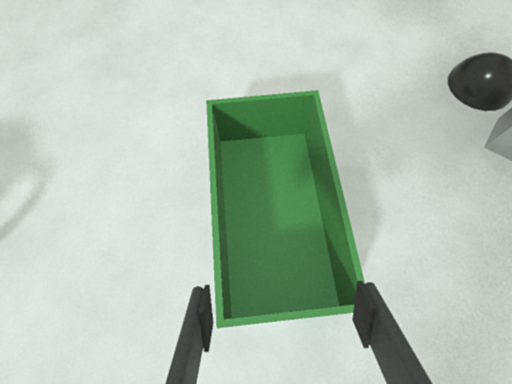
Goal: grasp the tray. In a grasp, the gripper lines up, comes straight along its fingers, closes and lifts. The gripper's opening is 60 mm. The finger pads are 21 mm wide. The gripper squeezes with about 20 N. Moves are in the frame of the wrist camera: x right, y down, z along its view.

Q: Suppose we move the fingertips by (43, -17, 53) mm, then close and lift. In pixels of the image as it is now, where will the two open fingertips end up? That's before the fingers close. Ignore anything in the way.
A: (296, 241) and (396, 238)

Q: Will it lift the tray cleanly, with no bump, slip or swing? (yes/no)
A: yes

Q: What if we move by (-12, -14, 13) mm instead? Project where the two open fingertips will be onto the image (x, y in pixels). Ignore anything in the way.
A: (190, 263) and (318, 260)

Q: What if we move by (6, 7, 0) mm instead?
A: (225, 319) and (367, 315)
